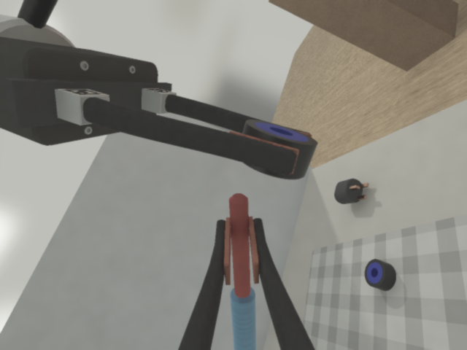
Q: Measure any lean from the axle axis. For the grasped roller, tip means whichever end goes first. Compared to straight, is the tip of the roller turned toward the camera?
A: Yes

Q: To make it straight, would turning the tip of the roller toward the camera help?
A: No

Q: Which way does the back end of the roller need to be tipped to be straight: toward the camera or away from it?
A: The back end needs to be tipped toward the camera.

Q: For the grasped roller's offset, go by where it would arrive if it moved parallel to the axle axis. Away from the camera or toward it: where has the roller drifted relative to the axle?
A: Away from it

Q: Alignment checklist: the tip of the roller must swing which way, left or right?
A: right

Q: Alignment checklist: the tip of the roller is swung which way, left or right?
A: left

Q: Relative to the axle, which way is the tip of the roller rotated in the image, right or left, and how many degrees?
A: Left, 17 degrees

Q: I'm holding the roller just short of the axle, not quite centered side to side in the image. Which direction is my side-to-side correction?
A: Leftward.
